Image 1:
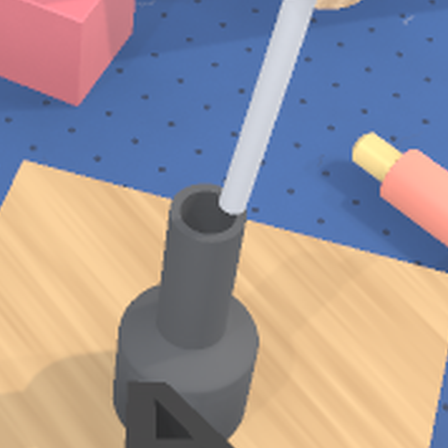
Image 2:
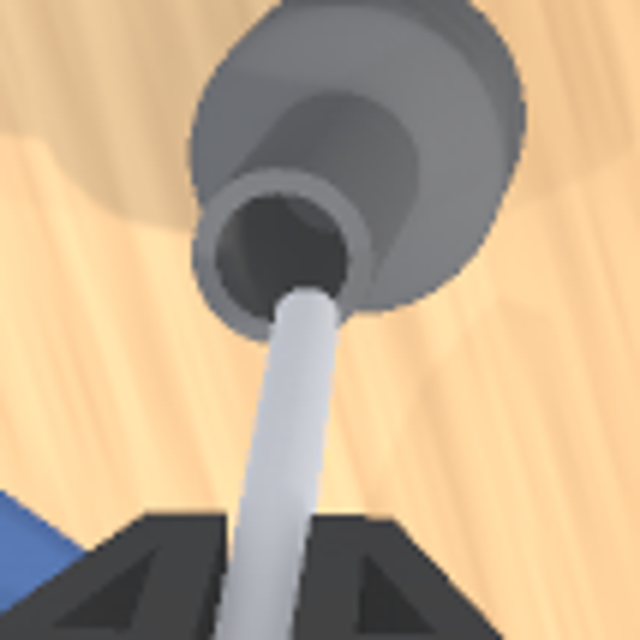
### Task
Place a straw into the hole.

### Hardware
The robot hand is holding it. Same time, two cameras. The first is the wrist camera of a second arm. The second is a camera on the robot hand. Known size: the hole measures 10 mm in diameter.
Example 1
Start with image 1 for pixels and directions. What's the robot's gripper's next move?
Tilt the straw's rear end 6° left, pivoting on its tip. Shift the straw 3.9 mm left. Then push it straight in.
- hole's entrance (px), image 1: x=208, y=212
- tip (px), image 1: x=232, y=204
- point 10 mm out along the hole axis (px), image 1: x=214, y=173
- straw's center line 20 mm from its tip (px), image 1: x=259, y=121
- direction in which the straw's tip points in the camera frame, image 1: [-0.20, 0.63, 0.75]
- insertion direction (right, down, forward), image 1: [-0.09, 0.63, 0.77]
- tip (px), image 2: x=307, y=319
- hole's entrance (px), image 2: x=281, y=258
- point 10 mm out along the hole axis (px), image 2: x=259, y=291
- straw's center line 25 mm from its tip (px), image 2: x=290, y=426
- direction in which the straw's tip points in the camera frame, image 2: [-0.03, -0.27, 0.96]
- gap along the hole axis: 5.0 mm
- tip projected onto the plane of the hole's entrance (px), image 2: x=316, y=302
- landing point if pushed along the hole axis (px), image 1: x=229, y=223
